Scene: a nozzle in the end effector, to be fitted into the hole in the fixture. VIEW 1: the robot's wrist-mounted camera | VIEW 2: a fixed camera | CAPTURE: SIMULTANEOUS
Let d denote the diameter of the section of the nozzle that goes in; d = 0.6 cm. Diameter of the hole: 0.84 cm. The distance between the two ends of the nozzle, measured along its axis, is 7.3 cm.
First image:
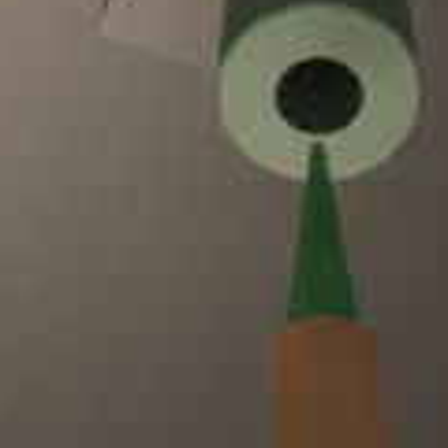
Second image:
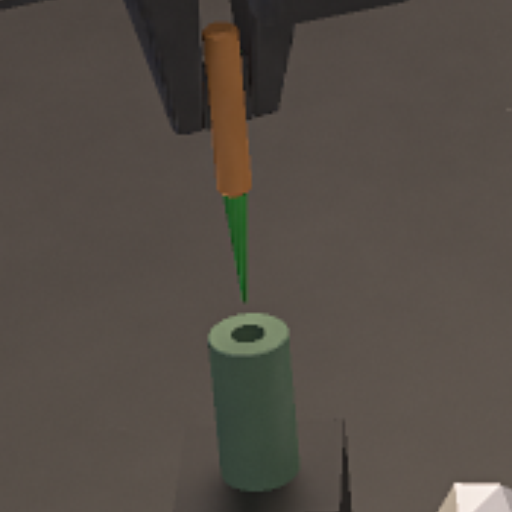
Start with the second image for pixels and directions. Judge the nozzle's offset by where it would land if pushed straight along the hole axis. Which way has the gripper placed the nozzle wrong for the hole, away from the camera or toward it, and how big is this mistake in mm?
Away from the camera, 0.9 mm.
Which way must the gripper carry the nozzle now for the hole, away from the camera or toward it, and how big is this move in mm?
Toward the camera, 0.9 mm.
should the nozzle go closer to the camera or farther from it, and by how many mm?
closer to the camera, 0.9 mm
